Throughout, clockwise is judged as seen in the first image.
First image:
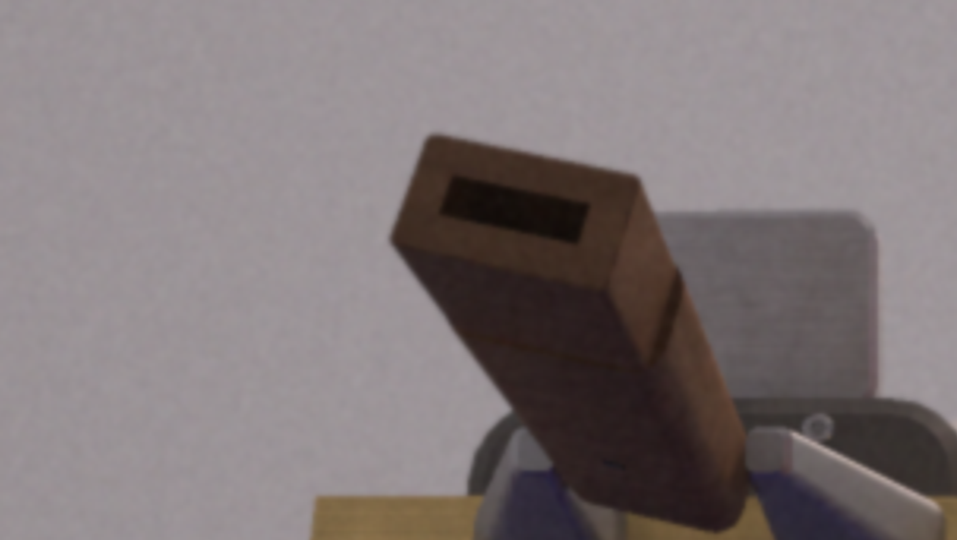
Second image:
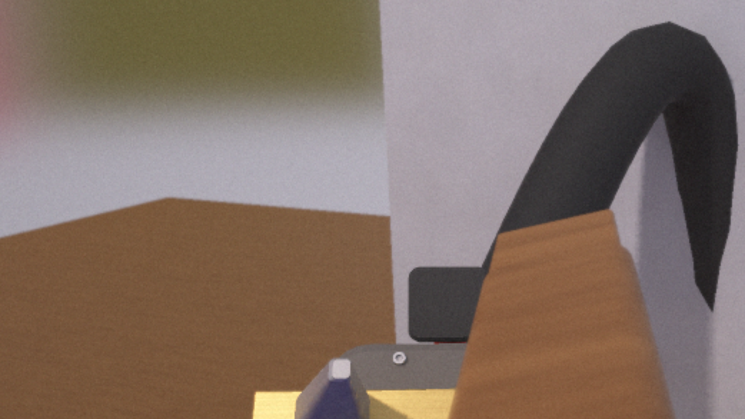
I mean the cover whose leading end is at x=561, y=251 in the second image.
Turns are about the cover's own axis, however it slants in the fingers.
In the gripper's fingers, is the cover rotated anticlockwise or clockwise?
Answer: clockwise
